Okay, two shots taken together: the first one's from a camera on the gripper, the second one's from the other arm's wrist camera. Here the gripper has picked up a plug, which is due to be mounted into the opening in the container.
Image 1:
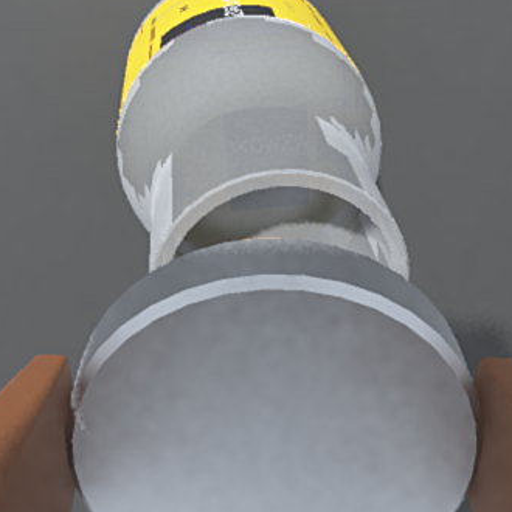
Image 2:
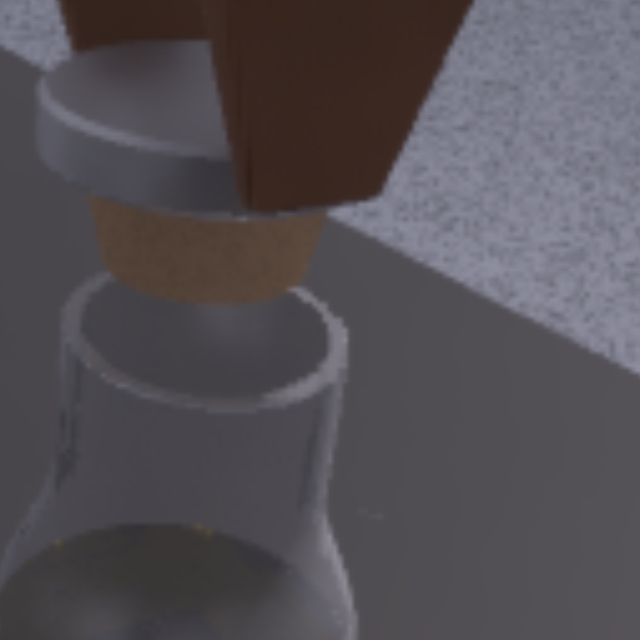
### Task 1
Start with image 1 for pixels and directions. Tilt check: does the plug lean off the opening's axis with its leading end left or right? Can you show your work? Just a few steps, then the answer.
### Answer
Leading end at [267, 323]
20 mm back along its center line: [272, 435]
If it were straight, that would be at [288, 435]
The difference has a component of 15.0 px left
At about 9.16 px/mm, that's 15.0 / 9.16 = 1.6 mm
Its back end leans asin(1.6 / 20) = 5° that way, so its leading end points right
So: right

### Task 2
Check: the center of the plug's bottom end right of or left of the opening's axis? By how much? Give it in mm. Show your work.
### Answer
Leading end at [267, 323], opening at [280, 288]
Gap along the axis ≈ 8.2 mm
Pushed straight in, it lands at [260, 288]
Its miss has a component of 19.8 px left
Scale that way ≈ 7.07 px/mm
Offset = 19.8 / 7.07 = 2.8 mm
So: left, 2.8 mm

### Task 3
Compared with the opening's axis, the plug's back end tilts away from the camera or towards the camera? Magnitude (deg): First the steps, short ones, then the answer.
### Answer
Leading end at [267, 323]
20 mm back along its center line: [272, 435]
If it were straight, that would be at [288, 435]
The difference has a component of 3.2 px towards the camera
At about 6.95 px/mm, that's 3.2 / 6.95 = 0.5 mm
Its back end leans asin(0.5 / 20) = 1° that way, so its leading end points away from the camera
So: towards, 1 degree

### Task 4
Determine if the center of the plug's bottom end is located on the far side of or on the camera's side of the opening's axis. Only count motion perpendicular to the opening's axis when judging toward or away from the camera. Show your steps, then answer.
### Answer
Image 1: leading end at [267, 323], opening at [280, 288]
Image 2: leading end at [203, 260], opening at [205, 326]
Let g be the gap along the axis, d the offset away from image 1's camera, and s the offset to the right in image 1
s ≈ -2.8 mm
In image 1 it looks 4.0 mm out along the axis: 0.58 g + 0.82 d + 0.02 s = 4.0
In image 2 it looks 8.4 mm out along the axis: 0.86 g - 0.33 d - 0.39 s = 8.4
Solving: g = 8.2 mm, d = -0.8 mm
So: camera's side
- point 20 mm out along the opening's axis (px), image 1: [302, 384]
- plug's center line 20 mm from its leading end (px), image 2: [214, 114]
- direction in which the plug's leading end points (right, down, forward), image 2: [-0.05, 0.94, 0.34]
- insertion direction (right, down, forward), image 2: [-0.08, 0.91, 0.41]
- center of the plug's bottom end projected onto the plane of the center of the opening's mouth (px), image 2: [197, 315]

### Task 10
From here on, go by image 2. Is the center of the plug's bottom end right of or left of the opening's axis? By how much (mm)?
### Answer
left, 1.2 mm

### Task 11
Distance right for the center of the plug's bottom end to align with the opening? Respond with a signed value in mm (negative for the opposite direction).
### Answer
1.2
